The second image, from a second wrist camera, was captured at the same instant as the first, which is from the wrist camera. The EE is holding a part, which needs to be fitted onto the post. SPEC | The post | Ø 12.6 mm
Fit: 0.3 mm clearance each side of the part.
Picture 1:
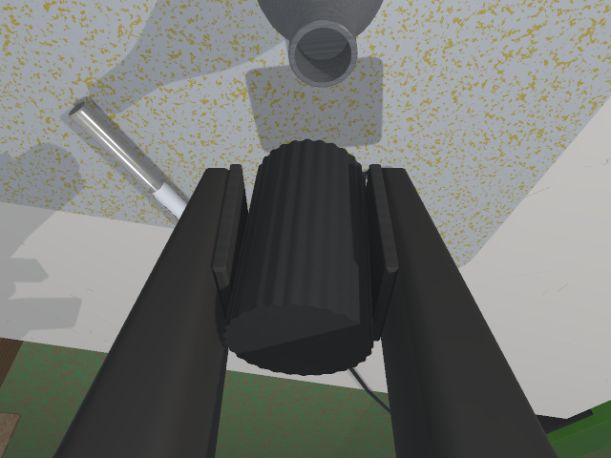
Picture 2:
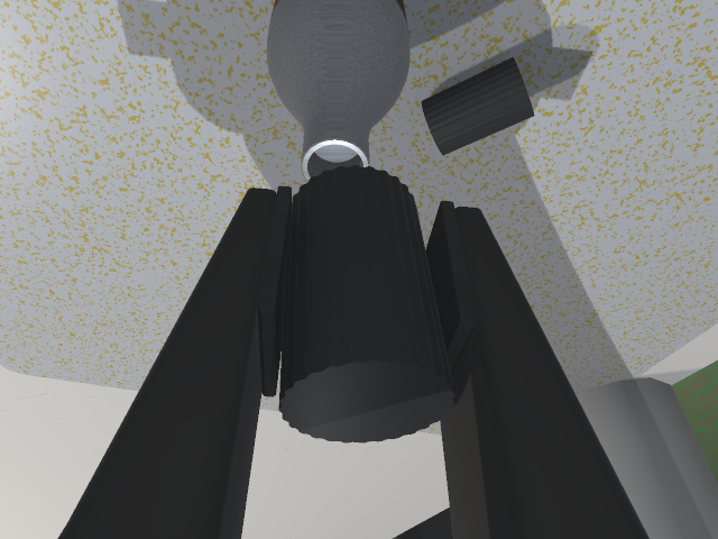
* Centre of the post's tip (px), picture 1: (323, 56)
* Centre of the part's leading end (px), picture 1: (310, 184)
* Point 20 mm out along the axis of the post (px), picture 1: (324, 119)
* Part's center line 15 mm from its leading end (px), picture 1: (305, 256)
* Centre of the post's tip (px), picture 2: (335, 168)
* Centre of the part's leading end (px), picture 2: (352, 217)
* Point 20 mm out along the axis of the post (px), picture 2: (333, 246)
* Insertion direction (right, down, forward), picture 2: [-0.01, -0.75, 0.67]
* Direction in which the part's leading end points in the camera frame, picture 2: [-0.06, -0.75, 0.66]
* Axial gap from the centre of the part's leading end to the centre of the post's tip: 23.7 mm
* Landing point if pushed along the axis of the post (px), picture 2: (352, 122)
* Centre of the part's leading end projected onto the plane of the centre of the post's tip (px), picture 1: (311, 103)
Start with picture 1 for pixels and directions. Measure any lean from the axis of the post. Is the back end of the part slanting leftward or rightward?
It slants leftward.
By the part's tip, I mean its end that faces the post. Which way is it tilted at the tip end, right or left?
right
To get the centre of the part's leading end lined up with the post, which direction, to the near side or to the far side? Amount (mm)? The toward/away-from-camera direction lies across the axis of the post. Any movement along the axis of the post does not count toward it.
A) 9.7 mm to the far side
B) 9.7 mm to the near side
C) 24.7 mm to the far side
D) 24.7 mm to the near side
B
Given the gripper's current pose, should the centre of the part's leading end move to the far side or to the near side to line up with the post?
Near side
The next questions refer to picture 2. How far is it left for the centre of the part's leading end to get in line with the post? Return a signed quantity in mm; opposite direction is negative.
2.8
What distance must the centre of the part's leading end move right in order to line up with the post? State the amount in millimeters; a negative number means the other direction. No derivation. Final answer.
-2.8
